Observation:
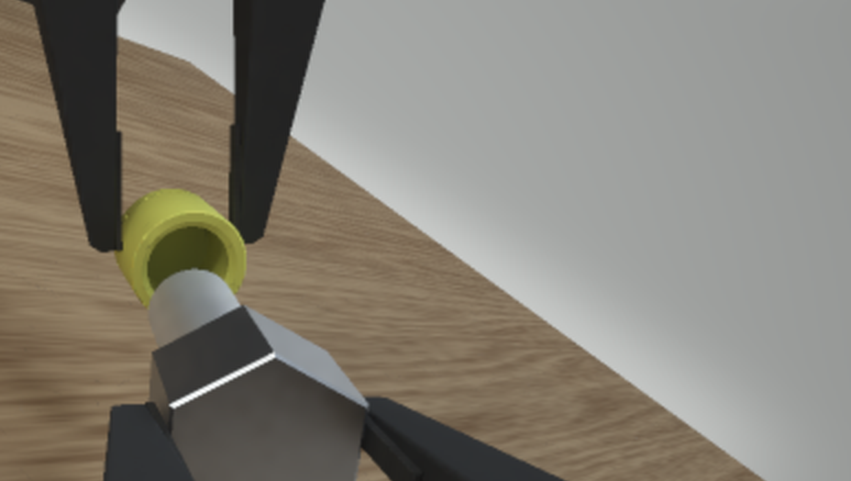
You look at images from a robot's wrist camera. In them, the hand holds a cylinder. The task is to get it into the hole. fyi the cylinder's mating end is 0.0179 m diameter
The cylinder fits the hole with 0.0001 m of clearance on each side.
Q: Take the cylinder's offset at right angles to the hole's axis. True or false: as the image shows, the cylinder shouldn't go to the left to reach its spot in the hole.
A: True

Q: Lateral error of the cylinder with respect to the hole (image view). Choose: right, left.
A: Left

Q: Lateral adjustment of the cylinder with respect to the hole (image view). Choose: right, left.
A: Right

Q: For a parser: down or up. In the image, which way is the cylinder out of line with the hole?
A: down

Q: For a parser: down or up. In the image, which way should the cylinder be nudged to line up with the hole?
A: up

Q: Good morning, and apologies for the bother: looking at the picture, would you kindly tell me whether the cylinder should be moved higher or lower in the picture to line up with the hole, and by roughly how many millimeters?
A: Higher, by 5.4 mm

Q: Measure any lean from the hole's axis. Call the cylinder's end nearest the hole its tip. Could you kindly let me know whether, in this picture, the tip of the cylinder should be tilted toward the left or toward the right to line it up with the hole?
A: The tip should be tilted toward the left.
